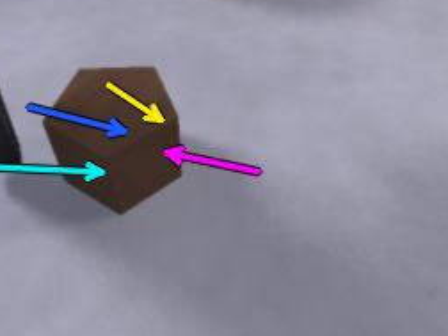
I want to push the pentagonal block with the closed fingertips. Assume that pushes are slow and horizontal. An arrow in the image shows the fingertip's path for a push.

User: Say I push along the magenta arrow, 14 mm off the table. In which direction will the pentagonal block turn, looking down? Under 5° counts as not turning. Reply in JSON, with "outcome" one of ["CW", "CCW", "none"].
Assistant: {"outcome": "none"}
